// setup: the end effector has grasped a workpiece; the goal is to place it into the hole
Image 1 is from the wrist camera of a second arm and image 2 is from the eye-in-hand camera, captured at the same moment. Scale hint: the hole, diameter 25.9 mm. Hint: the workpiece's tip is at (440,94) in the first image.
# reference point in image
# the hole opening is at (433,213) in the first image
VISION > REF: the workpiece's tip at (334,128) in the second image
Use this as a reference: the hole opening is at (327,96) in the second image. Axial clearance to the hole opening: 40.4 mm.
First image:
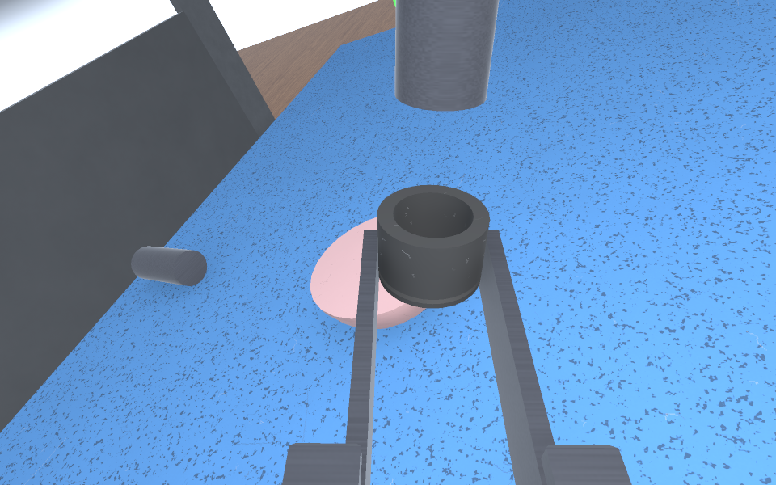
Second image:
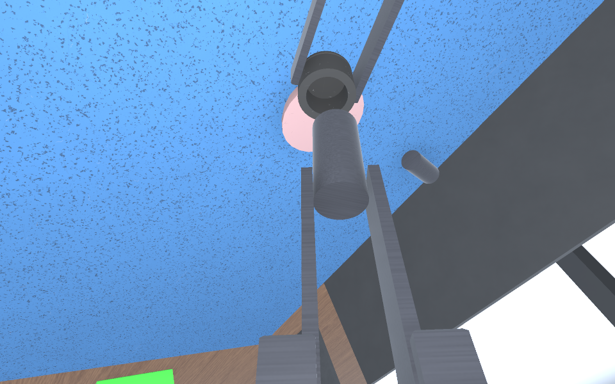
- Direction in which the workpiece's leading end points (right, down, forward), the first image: [-0.01, 0.81, 0.58]
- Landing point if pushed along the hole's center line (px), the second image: (330,90)
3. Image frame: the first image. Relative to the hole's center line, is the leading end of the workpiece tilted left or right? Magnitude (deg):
0 degrees
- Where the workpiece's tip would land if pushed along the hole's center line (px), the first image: (431,221)
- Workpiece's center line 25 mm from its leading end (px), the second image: (337,159)
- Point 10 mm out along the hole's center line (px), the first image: (434,186)
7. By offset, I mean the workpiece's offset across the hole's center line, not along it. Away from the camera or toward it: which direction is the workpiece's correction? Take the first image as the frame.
Away from the camera.
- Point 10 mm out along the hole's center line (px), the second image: (327,104)
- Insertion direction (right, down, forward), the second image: [-0.02, -0.69, 0.72]
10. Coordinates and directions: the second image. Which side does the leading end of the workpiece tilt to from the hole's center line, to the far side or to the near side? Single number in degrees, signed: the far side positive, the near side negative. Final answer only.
-1
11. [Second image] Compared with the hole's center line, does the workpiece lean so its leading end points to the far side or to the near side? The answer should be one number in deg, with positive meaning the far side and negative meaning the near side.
-1
